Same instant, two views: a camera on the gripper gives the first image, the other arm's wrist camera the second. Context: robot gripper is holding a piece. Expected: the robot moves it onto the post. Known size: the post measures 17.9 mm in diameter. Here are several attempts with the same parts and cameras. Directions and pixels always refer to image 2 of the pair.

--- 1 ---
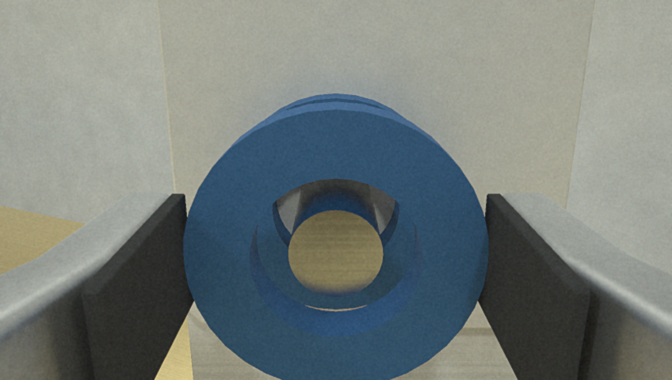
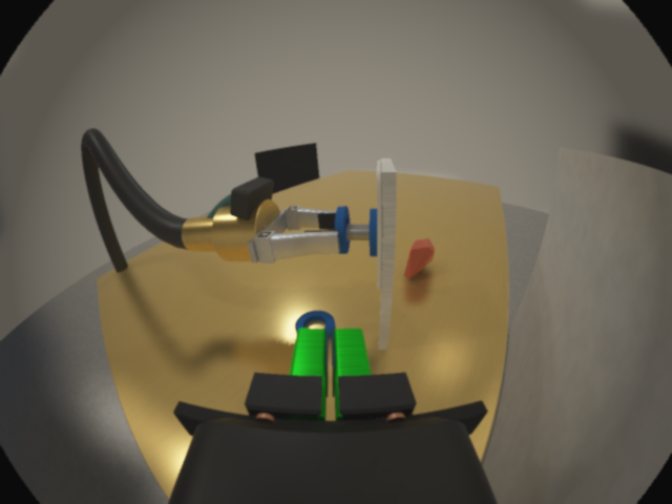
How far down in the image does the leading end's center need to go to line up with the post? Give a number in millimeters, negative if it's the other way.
2.6

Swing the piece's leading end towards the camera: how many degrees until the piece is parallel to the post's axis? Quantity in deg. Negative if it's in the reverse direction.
0

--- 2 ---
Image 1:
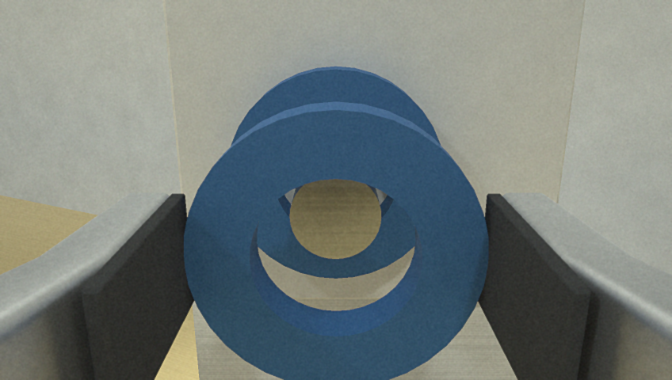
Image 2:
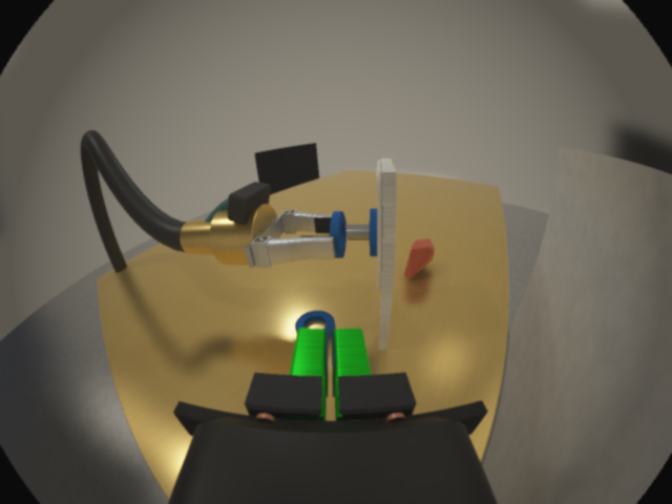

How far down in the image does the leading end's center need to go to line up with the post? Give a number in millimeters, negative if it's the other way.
-2.6

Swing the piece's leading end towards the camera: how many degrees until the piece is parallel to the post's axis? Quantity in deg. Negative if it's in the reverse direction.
0

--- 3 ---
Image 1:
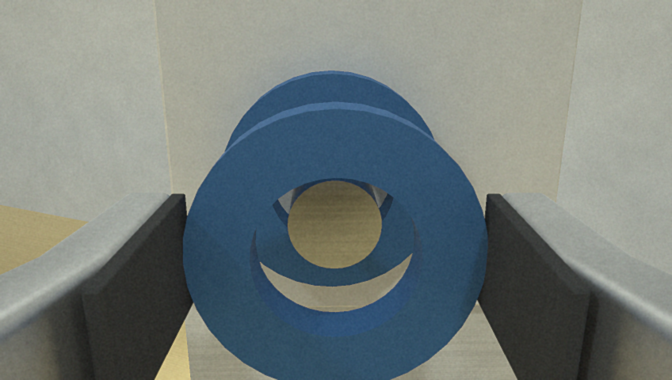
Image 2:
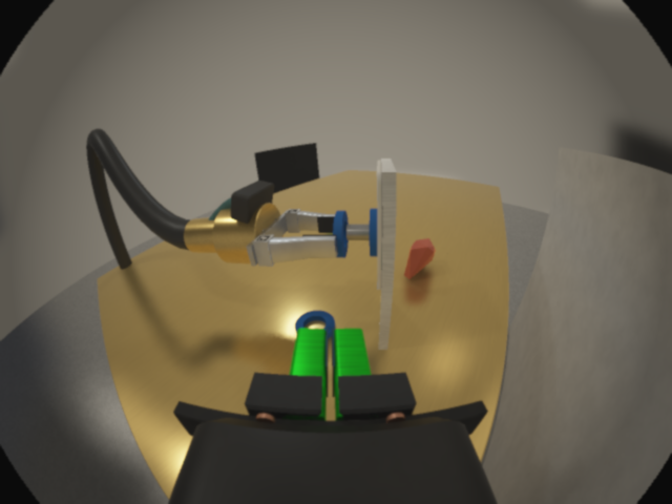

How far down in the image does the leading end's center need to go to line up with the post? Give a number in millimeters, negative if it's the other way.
-2.0

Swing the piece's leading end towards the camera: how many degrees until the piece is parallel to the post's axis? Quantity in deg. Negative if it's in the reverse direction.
0

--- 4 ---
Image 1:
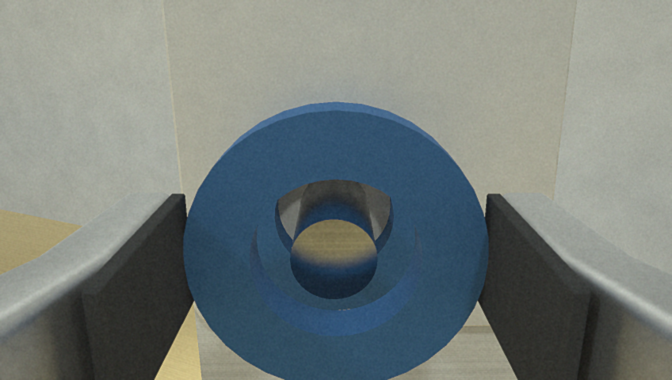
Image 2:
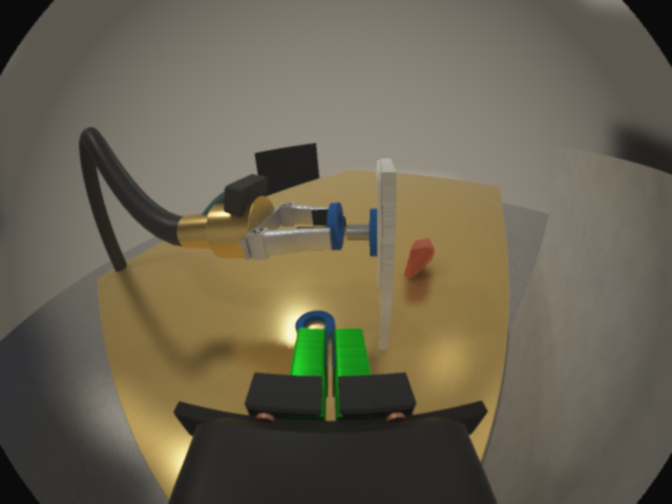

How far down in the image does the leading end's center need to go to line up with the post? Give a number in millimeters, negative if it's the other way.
6.7

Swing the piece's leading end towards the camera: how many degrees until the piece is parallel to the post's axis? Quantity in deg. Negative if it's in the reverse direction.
0

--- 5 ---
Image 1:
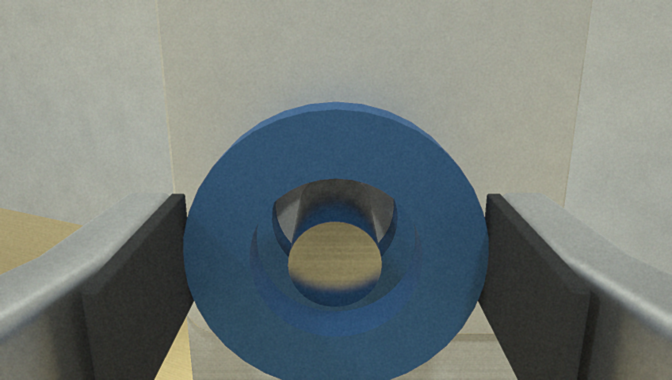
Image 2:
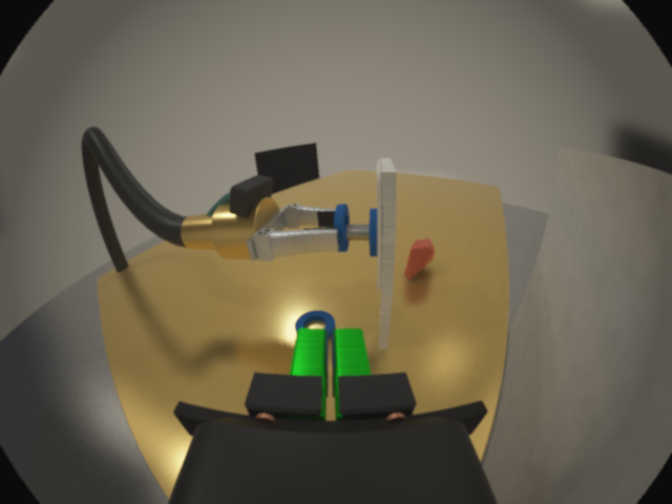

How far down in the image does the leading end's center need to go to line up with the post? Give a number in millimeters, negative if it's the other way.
4.8

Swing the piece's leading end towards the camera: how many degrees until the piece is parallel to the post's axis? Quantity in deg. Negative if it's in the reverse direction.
0
